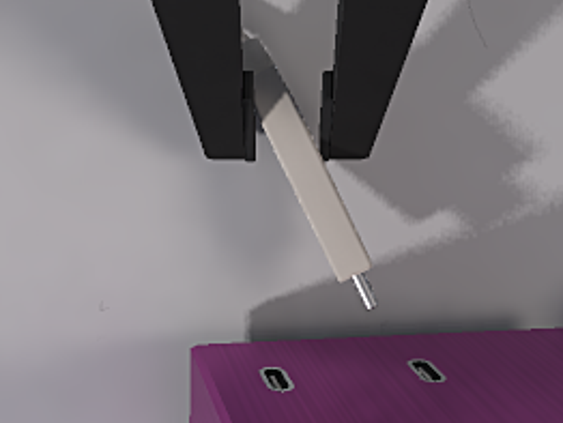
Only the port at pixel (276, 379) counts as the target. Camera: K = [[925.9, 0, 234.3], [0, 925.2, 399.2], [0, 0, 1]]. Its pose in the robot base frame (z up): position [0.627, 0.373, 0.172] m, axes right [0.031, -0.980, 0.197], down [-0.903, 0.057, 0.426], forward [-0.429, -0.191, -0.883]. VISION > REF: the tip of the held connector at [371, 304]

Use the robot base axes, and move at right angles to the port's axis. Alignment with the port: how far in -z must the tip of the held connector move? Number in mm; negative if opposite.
-8

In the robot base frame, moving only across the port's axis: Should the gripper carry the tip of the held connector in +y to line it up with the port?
Yes

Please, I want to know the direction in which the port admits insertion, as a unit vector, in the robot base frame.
[-1.00, 0.00, 0.00]

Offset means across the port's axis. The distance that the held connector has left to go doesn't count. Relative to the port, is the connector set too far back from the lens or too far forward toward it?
Too far back from the lens, 13 mm.

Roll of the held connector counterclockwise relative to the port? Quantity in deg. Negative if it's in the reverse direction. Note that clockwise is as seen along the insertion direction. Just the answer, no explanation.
-14

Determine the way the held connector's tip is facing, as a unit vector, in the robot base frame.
[-0.85, -0.43, 0.30]

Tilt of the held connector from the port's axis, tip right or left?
Right

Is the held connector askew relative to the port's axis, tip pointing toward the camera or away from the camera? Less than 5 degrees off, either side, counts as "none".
Toward

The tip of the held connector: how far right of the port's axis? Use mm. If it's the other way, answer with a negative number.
16

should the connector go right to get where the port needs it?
no

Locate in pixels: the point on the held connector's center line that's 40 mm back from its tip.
[274, 103]

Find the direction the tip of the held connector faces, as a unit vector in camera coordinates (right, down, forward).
[0.46, 0.87, 0.19]

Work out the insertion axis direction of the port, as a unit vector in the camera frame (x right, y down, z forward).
[-0.03, 0.90, 0.43]

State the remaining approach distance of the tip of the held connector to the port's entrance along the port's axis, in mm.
10 mm

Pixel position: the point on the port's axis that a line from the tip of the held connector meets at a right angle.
[279, 323]

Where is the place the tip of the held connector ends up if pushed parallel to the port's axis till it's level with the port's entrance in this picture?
[366, 357]
